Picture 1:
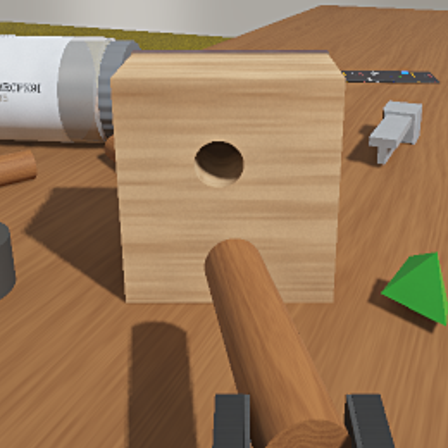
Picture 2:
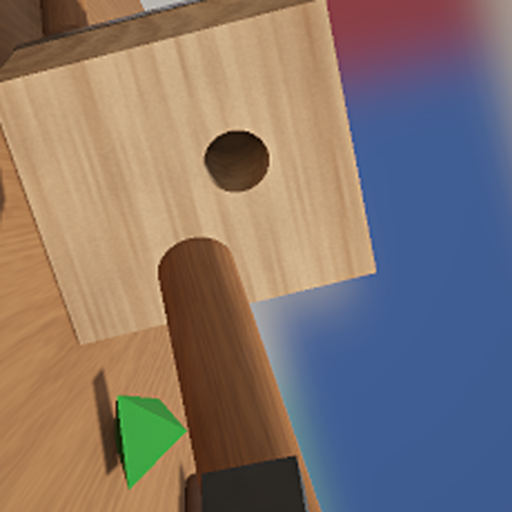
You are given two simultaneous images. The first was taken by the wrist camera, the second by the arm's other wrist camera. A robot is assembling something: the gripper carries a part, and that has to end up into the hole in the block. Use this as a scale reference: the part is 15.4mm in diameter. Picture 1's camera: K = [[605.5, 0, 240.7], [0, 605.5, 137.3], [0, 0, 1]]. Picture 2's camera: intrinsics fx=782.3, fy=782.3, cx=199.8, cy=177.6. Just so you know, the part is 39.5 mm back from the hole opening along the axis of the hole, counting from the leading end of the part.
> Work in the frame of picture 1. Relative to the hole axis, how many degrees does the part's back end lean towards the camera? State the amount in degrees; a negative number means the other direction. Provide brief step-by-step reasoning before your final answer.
Tip at [233, 265]
50 mm back along its center line: [278, 385]
If it were straight, that would be at [230, 405]
The difference has a component of 18.1 px nearer to the camera
At about 4.37 px/mm, that's 18.1 / 4.37 = 4.1 mm
Its back end leans asin(4.1 / 50) = 5° that way, so its tip points further from the camera
So: 5

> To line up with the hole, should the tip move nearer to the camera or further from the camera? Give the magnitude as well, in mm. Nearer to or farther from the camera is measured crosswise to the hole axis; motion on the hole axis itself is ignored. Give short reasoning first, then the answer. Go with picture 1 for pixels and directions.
Picture 1: tip at [233, 265], hole at [218, 164]
Picture 2: tip at [196, 269], hole at [236, 161]
Let g be the gap along the axis, d the offset away from picture 1's camera, and s the offset to the right in picture 1
s ≈ 5.7 mm
In picture 1 it looks 26.1 mm out along the axis: 0.36 g + 0.93 d - 0.04 s = 26.1
In picture 2 it looks -13.3 mm across the axis (right is positive): -1.0 d - 0.09 s = -13.3
Solving: g = 40.1 mm, d = 12.8 mm
So: 12.8 mm nearer

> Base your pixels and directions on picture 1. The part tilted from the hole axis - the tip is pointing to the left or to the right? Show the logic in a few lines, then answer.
Tip at [233, 265]
50 mm back along its center line: [278, 385]
If it were straight, that would be at [230, 405]
The difference has a component of 47.5 px to the right
At about 5.38 px/mm, that's 47.5 / 5.38 = 8.8 mm
Its back end leans asin(8.8 / 50) = 10° that way, so its tip points to the left
So: Left
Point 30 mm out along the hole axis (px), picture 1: [215, 204]
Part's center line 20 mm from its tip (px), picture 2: [214, 338]
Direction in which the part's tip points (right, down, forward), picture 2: [-0.17, -0.50, 0.85]
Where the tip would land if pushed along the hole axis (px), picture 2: [188, 193]
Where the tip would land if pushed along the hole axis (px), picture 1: [234, 202]

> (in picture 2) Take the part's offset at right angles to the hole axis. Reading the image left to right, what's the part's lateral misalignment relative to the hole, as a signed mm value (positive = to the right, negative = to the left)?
-12.8 mm

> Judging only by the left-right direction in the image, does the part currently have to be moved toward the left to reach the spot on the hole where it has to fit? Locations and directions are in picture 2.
No
